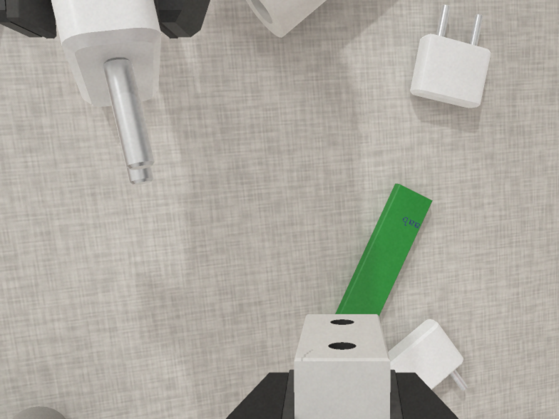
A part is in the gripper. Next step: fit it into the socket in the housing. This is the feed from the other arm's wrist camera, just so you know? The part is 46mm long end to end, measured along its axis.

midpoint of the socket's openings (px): [342, 333]
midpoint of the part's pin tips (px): [141, 175]
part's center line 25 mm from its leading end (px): [108, 30]
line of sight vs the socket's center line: 76°
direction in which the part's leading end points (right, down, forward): [0.21, 0.98, 0.05]
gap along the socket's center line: 31.0 mm
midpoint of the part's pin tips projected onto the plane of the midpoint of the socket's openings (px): [148, 351]
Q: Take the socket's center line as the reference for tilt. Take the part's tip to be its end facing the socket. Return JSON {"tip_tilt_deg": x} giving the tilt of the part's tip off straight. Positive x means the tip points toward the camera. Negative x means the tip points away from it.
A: {"tip_tilt_deg": 6}
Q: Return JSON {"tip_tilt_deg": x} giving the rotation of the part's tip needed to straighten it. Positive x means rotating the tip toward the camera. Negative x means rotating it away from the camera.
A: {"tip_tilt_deg": -6}
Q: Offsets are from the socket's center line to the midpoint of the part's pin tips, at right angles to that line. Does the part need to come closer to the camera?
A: No.
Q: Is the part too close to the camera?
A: Yes.
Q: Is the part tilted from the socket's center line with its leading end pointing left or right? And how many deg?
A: right, 11°
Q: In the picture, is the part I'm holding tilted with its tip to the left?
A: No
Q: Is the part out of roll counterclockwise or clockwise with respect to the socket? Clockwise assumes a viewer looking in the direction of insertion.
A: counterclockwise
